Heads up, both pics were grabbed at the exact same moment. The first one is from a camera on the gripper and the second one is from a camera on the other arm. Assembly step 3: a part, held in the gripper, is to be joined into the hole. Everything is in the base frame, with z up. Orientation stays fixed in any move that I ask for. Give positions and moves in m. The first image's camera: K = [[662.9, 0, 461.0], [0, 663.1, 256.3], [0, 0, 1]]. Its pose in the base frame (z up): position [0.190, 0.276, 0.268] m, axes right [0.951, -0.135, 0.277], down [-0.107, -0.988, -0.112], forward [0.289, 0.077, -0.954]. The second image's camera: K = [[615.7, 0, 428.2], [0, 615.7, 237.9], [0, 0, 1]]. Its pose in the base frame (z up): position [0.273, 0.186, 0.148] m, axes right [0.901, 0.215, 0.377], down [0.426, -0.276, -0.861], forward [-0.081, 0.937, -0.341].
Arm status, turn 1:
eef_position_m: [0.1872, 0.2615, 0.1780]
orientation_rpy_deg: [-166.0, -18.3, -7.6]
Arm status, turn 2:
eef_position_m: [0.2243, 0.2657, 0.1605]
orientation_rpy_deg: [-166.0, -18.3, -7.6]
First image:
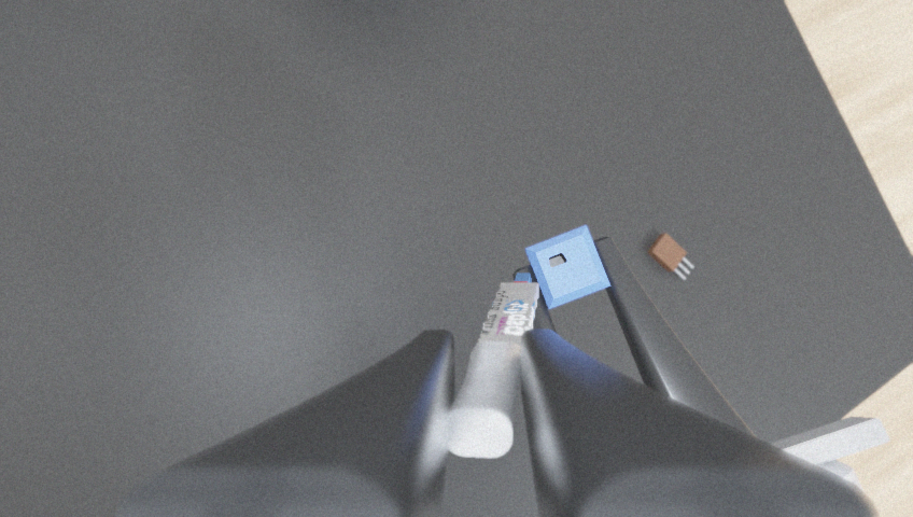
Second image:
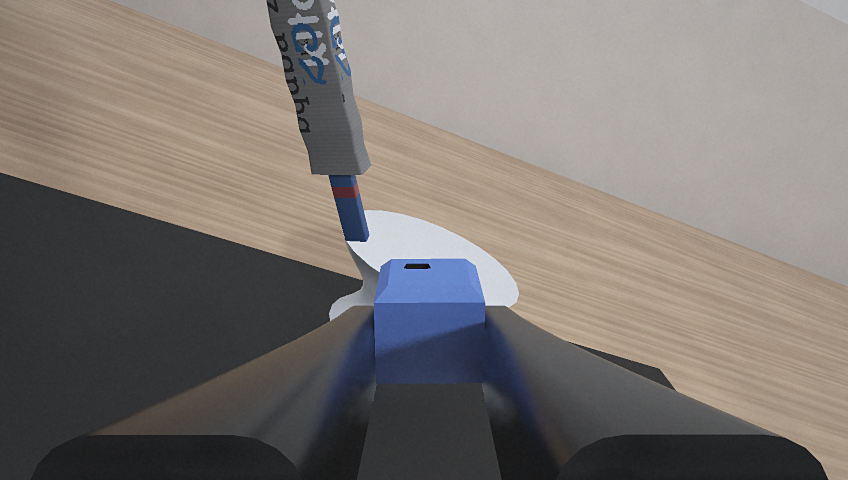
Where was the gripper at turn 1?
[0.1872, 0.2615, 0.1780]

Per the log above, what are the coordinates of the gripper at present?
[0.2243, 0.2657, 0.1605]
